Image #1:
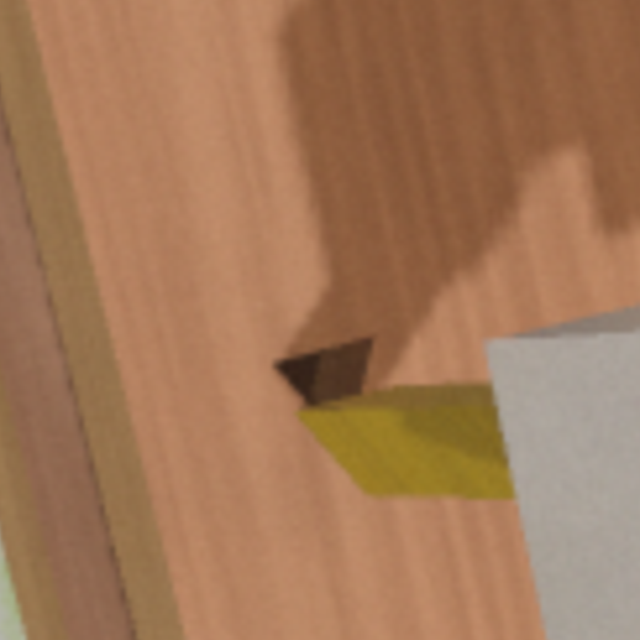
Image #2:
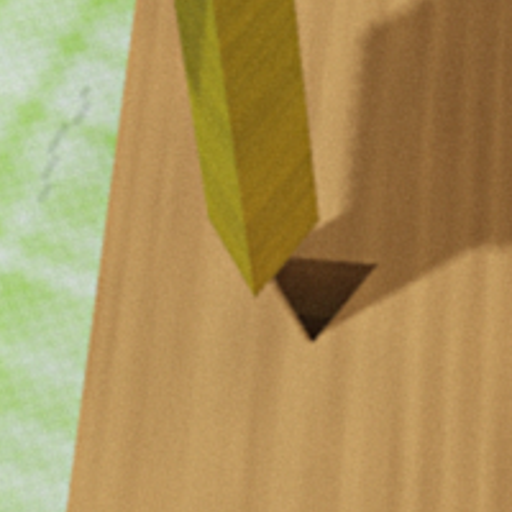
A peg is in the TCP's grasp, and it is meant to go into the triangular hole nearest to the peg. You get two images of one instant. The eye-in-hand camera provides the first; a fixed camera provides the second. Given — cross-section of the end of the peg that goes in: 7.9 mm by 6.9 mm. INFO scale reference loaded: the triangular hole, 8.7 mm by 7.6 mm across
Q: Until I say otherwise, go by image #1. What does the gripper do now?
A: Tilt the peg's back end 7° away from the camera, pivoting on its tip. Shift the peg 3.4 mm up in the image and 3.7 mm away from the camera. Then push it straight in.
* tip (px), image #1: (350, 430)
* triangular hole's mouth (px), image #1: (332, 383)
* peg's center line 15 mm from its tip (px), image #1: (448, 429)
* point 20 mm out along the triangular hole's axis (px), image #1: (490, 367)
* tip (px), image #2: (261, 247)
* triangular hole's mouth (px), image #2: (316, 287)
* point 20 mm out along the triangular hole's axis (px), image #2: (333, 111)
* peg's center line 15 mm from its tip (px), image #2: (242, 110)
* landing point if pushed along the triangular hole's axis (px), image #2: (256, 313)
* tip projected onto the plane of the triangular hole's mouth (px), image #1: (291, 435)

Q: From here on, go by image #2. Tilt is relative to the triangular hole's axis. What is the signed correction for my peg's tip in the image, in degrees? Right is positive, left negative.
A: -7°

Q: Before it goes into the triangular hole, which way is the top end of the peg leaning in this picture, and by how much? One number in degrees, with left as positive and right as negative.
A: 7°
